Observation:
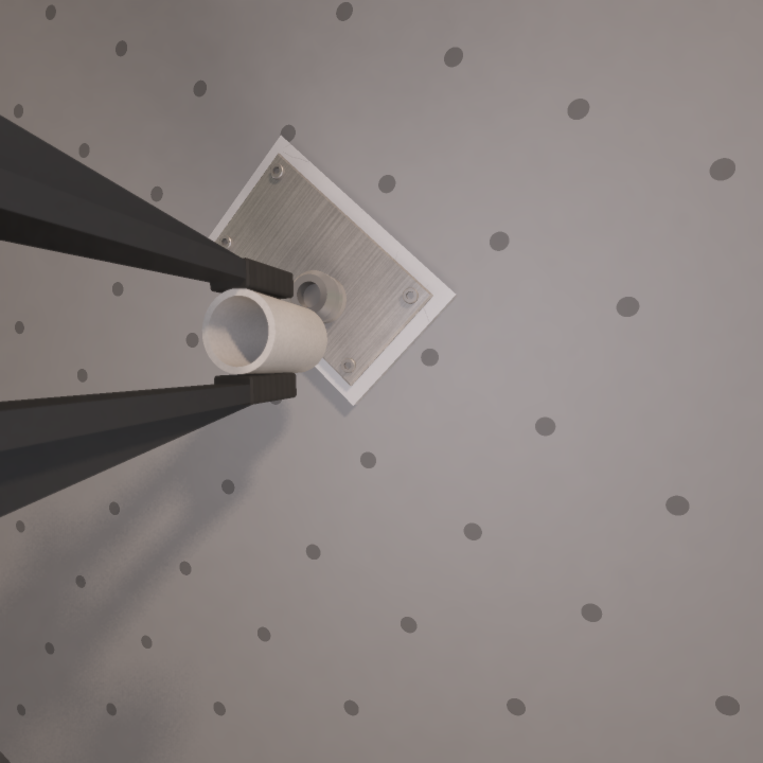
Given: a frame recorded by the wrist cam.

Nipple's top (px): (308, 294)
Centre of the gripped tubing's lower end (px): (297, 339)
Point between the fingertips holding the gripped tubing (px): (277, 336)
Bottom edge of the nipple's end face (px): (304, 314)
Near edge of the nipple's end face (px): (326, 298)
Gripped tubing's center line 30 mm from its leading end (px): (239, 331)
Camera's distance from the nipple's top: 13.7 cm
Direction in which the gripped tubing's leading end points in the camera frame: [0.28, -0.03, 0.96]
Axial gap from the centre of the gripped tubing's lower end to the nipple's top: 6.1 mm
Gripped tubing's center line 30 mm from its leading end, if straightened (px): (241, 334)
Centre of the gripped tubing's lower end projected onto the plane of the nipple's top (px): (305, 340)
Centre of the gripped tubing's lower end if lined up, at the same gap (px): (300, 291)
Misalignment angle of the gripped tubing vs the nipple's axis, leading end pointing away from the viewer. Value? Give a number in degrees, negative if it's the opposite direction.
-2
